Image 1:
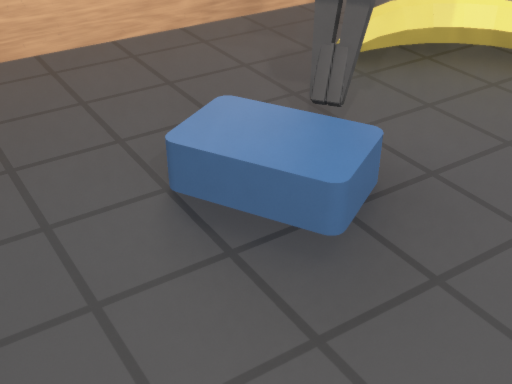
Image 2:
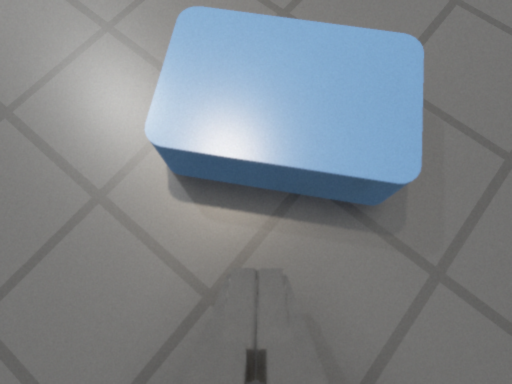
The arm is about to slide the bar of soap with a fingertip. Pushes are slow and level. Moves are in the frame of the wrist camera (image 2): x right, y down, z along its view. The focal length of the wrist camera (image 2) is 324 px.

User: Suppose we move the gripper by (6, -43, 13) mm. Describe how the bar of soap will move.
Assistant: It slides along with almost no turn.

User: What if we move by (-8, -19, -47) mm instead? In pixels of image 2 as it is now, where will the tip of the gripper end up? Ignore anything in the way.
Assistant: (205, 244)

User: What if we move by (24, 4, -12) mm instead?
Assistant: (347, 308)
